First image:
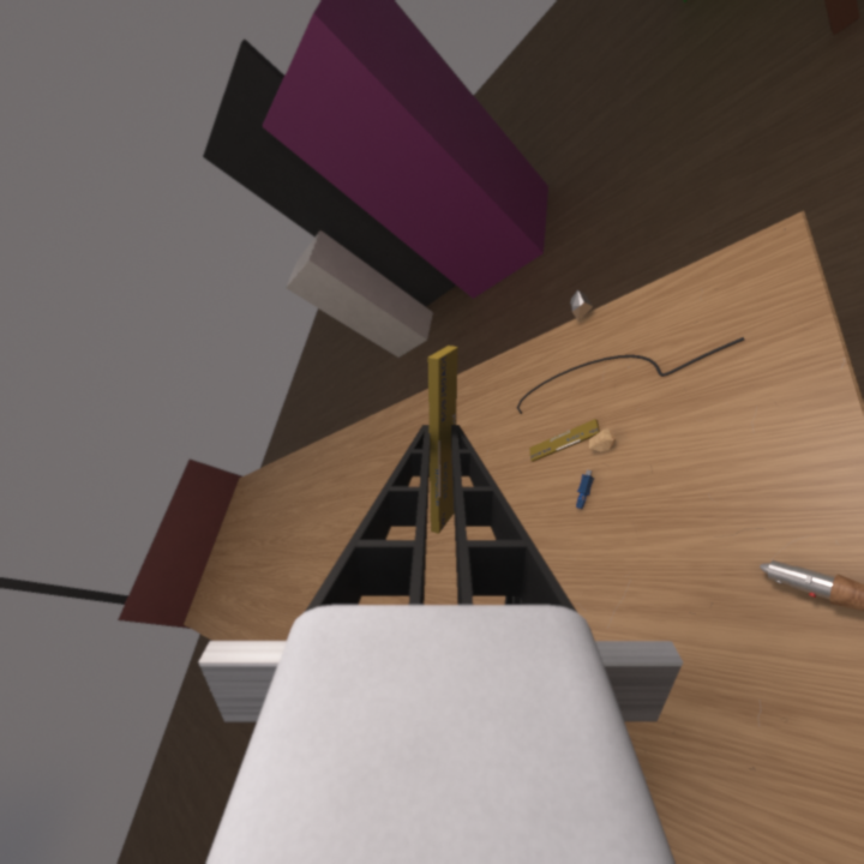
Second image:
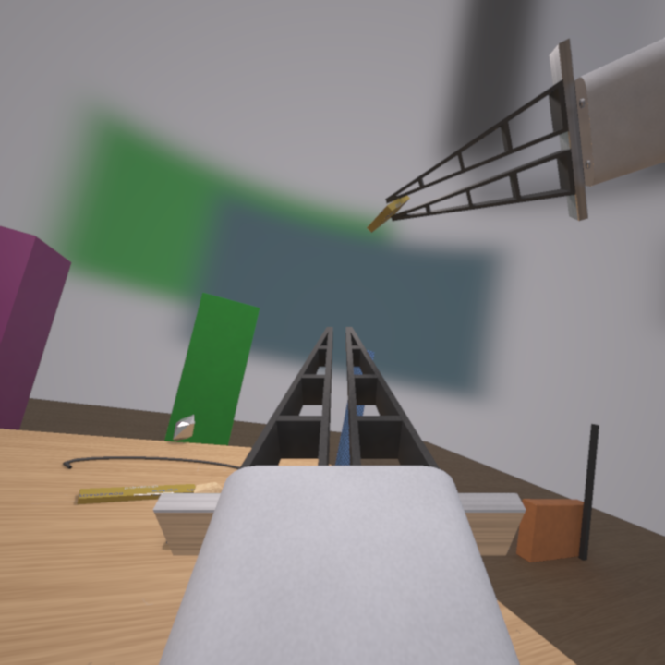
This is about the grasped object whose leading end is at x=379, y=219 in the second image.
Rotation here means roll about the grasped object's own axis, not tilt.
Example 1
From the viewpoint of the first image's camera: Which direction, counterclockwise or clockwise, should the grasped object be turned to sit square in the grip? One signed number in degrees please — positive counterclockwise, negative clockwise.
+26
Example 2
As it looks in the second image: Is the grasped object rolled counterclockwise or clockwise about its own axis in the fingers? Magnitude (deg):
Counterclockwise, 26 deg
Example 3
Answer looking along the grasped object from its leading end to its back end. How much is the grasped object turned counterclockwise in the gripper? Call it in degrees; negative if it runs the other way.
+26
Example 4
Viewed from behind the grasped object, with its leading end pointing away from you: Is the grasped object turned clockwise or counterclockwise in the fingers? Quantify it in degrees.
Clockwise, 26 deg
